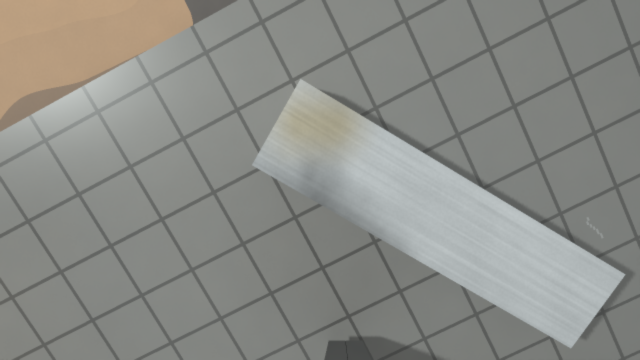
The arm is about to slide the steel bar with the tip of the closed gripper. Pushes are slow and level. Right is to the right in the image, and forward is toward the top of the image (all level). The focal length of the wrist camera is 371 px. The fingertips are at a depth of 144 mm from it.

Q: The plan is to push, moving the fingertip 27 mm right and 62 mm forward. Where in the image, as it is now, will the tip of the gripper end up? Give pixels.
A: (421, 193)

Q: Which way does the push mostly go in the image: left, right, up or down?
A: up

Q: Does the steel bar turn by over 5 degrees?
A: Yes.

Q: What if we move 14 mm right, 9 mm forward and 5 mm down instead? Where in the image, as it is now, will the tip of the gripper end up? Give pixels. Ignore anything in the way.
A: (380, 322)
